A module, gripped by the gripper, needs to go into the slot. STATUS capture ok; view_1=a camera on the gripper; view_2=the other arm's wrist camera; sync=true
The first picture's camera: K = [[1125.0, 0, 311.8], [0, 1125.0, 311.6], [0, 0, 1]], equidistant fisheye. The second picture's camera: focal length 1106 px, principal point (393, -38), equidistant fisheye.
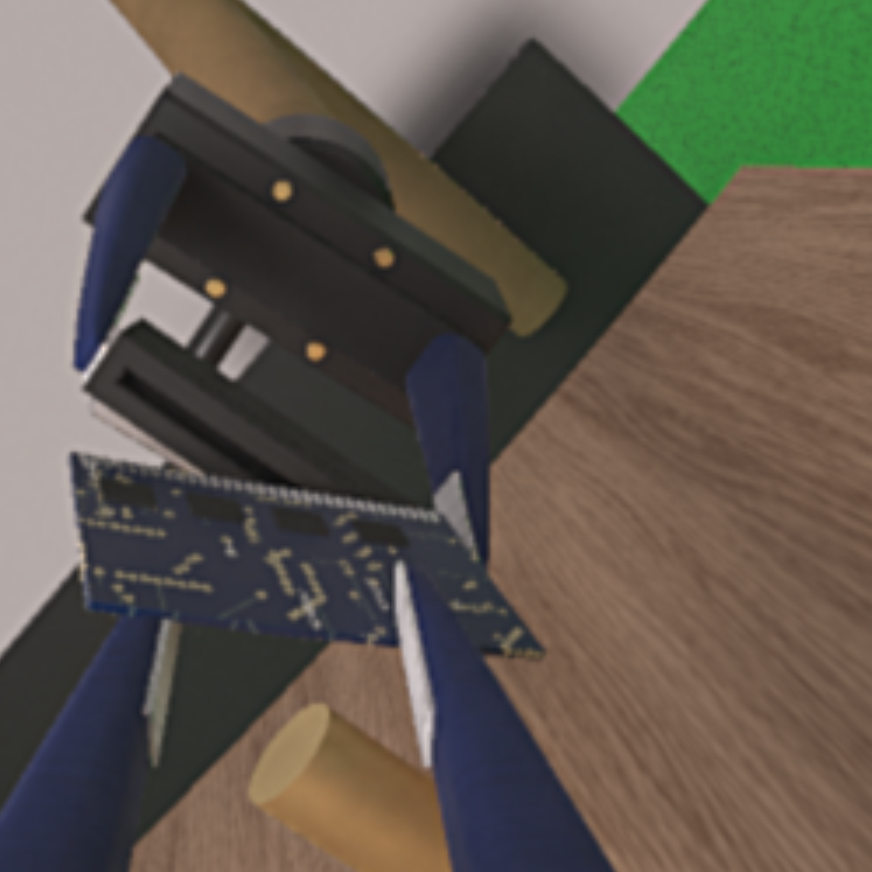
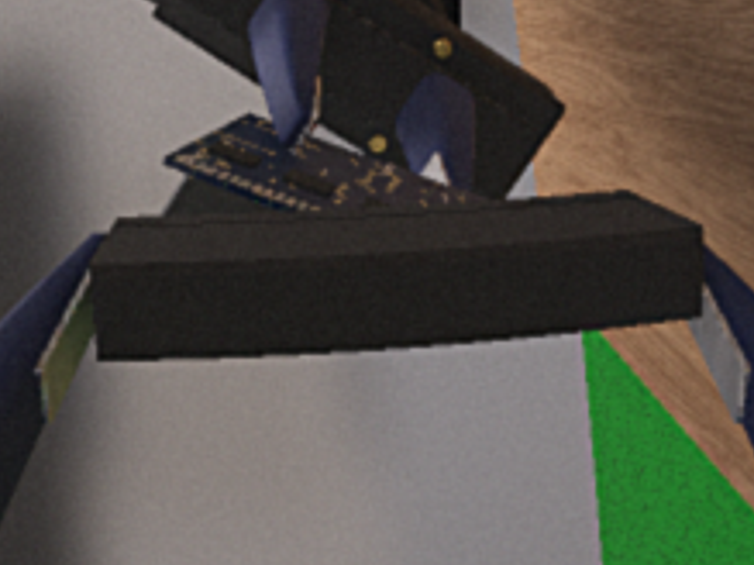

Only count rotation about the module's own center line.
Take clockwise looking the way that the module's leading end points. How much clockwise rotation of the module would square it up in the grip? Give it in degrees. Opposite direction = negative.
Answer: -17

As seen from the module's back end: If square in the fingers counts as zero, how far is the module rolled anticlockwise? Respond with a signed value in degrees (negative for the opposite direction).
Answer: -17

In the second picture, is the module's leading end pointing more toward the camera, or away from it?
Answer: toward

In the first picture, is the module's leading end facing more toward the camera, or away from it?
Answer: away

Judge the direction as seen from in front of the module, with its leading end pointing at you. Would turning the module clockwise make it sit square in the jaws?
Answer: yes

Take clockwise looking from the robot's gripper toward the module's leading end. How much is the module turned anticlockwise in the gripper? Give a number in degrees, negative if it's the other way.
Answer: -17
